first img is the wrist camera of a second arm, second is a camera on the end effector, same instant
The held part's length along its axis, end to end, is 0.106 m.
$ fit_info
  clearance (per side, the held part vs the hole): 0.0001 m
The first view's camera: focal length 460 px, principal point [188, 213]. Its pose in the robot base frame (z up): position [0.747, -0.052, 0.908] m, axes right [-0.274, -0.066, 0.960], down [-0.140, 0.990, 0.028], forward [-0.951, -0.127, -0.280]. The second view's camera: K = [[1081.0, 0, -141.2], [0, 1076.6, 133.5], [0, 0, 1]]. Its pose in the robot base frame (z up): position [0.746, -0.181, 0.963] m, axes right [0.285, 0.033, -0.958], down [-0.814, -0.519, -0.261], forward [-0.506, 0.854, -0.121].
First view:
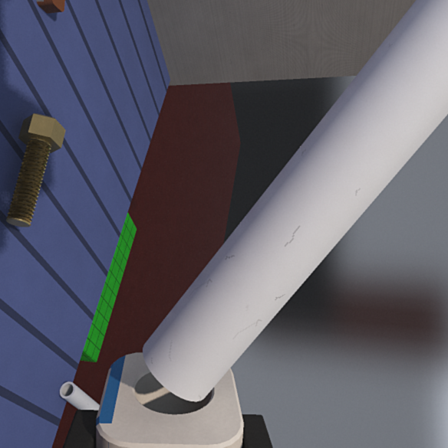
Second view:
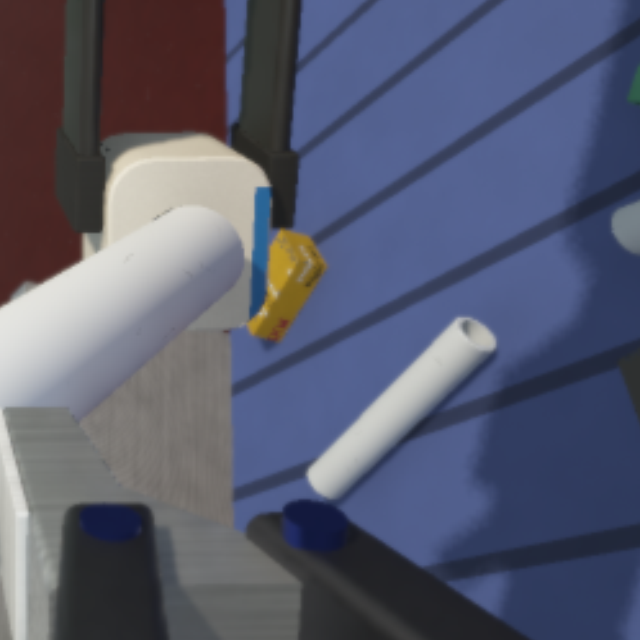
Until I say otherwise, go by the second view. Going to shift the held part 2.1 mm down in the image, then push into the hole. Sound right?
Not yet. Tilt the held part's rear end 33 degrees right, pivoting on its tip. Then make that move, and push it straight in.
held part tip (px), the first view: [175, 368]
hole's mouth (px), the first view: [173, 387]
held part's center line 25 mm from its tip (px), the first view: [249, 279]
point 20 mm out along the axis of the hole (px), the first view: [177, 301]
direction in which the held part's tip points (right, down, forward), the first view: [-0.59, 0.78, 0.21]
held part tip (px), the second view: [195, 252]
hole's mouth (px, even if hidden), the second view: [186, 254]
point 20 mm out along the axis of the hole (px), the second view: [221, 291]
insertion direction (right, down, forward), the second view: [0.02, -0.19, 0.98]
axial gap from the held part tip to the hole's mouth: 5.9 mm
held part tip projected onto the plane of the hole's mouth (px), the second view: [185, 243]
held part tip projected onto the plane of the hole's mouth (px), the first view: [174, 393]
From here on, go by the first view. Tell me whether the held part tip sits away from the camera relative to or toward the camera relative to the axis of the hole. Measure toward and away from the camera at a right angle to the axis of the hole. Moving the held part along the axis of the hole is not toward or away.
toward
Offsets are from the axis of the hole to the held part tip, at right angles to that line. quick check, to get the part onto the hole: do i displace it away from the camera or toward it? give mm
away from the camera, 2.1 mm
